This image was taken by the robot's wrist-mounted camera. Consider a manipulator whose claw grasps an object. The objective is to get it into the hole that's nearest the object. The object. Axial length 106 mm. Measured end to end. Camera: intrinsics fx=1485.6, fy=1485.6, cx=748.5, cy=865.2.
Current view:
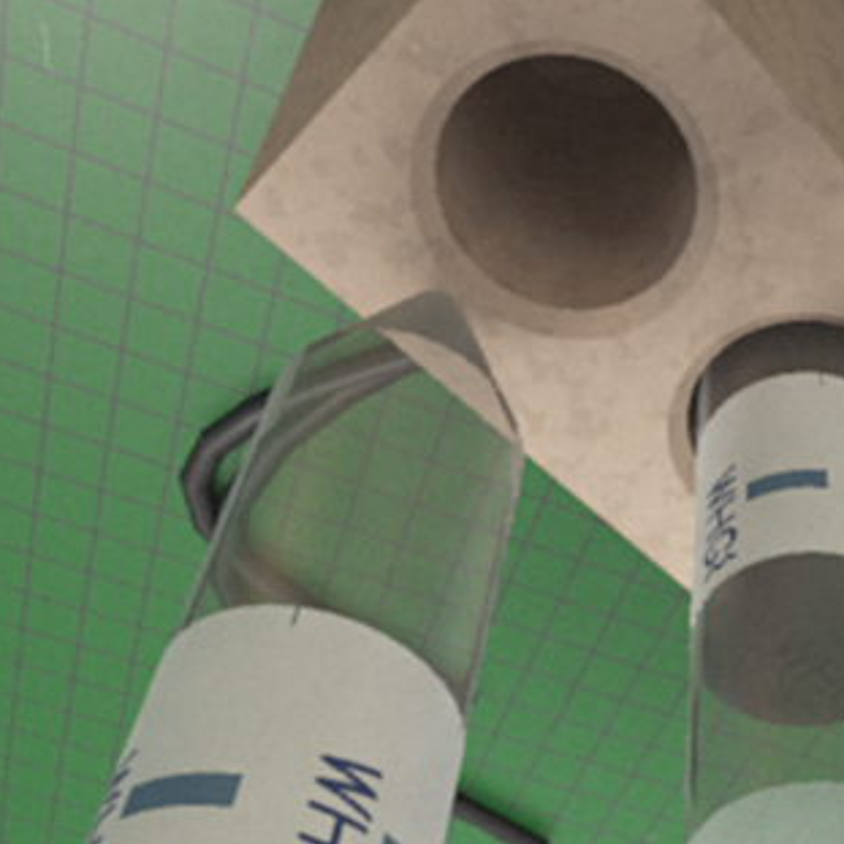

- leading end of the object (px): (436, 316)
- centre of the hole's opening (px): (565, 201)
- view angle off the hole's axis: 28°
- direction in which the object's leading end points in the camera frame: [0.04, -0.78, 0.62]
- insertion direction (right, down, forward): [0.00, -0.79, 0.62]
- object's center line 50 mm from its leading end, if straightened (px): (348, 691)
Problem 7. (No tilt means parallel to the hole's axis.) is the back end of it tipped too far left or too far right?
left
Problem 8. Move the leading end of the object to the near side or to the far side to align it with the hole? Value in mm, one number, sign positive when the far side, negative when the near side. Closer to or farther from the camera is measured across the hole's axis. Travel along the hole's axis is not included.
-13
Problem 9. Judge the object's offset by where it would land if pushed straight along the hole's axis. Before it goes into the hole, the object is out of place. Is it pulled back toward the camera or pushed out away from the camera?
Pushed out
